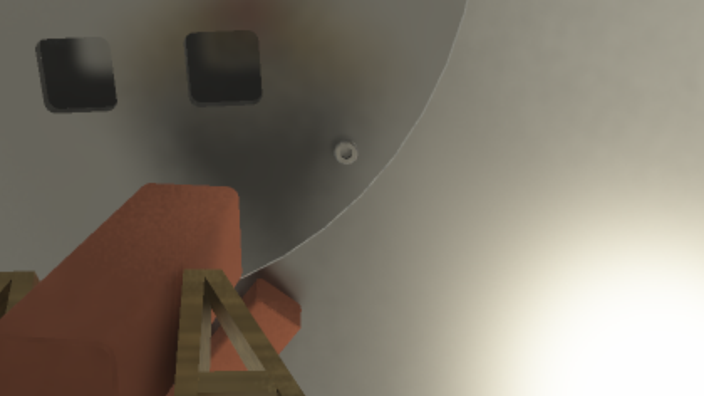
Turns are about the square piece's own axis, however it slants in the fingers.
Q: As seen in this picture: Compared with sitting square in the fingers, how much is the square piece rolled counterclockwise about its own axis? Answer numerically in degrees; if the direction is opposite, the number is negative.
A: 0

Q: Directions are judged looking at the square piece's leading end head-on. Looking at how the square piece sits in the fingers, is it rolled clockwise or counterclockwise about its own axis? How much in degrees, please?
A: 0 degrees

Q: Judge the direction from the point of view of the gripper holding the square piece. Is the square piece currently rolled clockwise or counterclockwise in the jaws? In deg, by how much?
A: 0 degrees
